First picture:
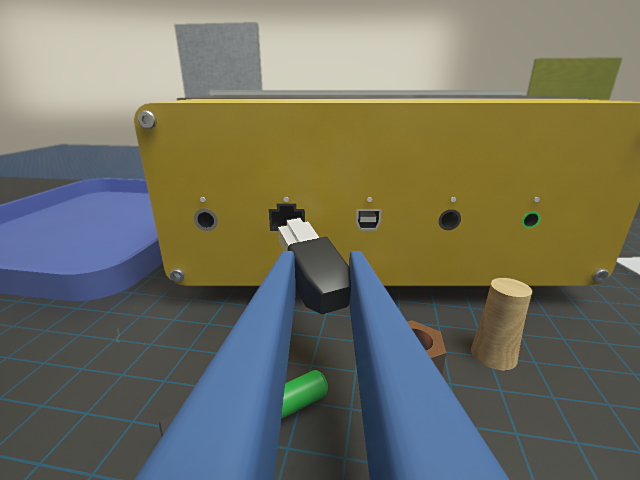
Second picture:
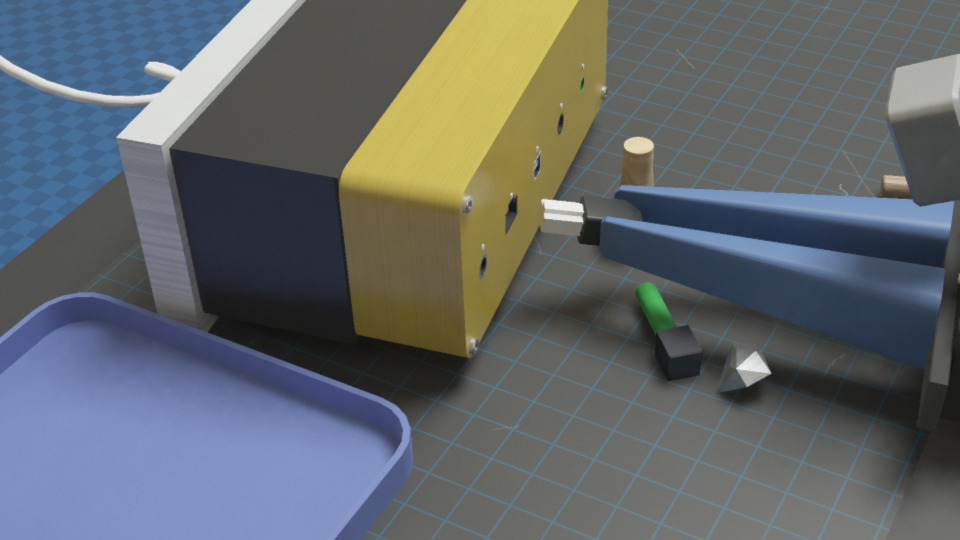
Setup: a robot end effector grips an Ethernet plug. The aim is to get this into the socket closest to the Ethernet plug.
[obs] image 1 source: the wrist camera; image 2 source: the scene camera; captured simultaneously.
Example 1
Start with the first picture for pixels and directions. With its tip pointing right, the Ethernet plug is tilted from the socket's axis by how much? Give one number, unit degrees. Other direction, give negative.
-25.3
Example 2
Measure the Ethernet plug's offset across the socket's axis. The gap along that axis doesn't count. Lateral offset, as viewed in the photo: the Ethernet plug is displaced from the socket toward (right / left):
Right
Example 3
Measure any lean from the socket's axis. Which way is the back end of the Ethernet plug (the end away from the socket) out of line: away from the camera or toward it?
Away from the camera
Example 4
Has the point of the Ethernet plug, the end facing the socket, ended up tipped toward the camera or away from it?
Toward the camera
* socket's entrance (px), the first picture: [287, 220]
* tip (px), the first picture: [293, 231]
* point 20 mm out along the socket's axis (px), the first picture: [281, 239]
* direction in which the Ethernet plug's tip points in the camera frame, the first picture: [-0.39, -0.56, 0.73]
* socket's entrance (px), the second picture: [511, 214]
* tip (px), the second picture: [541, 215]
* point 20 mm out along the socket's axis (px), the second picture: [562, 223]
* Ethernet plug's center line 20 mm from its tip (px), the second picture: [592, 220]
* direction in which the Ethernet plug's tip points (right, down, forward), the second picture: [-0.98, -0.10, -0.17]
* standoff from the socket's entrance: 10.7 mm
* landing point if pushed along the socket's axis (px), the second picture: [514, 210]
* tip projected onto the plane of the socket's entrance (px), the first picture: [295, 221]
